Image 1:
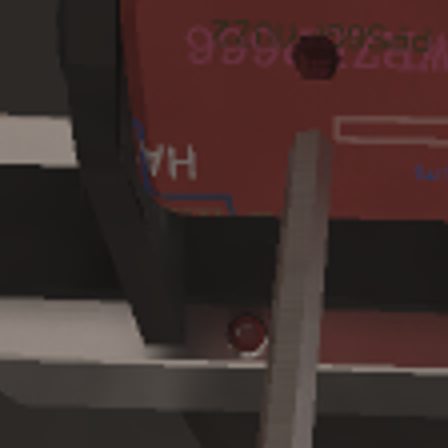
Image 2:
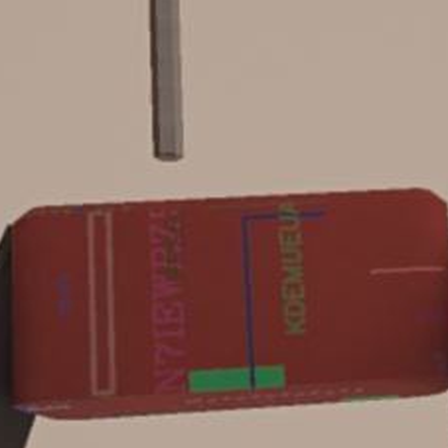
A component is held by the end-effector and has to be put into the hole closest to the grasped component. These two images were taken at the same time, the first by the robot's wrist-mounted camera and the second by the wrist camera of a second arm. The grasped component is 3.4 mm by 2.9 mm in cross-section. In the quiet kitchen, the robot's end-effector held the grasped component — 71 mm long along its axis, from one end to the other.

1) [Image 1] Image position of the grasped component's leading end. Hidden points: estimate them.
(311, 147)
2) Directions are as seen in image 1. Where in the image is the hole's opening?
(315, 58)
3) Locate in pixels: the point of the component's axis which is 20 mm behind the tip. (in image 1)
(297, 298)
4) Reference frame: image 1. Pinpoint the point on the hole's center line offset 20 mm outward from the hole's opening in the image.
(294, 170)
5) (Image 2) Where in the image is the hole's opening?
(175, 234)
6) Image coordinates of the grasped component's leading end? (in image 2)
(168, 158)
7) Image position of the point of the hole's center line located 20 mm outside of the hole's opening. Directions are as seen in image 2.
(168, 70)
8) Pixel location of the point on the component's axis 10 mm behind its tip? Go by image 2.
(166, 70)
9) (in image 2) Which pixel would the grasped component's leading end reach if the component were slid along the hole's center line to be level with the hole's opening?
(171, 225)
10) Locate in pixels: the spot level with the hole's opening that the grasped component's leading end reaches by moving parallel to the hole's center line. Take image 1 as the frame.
(318, 106)
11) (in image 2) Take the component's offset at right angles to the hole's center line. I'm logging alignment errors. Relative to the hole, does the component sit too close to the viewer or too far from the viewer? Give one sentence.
It sits too close to the viewer.
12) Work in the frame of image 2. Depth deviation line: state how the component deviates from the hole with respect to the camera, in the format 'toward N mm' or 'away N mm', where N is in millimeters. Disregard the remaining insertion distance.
toward 3.7 mm
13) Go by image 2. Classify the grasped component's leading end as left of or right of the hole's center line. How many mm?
0.4 mm left
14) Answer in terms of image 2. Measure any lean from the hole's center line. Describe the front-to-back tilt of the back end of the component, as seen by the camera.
Leaning toward the camera
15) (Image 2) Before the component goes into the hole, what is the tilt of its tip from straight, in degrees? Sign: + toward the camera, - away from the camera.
-5°
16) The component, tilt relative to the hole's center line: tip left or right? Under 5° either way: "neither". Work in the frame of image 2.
neither
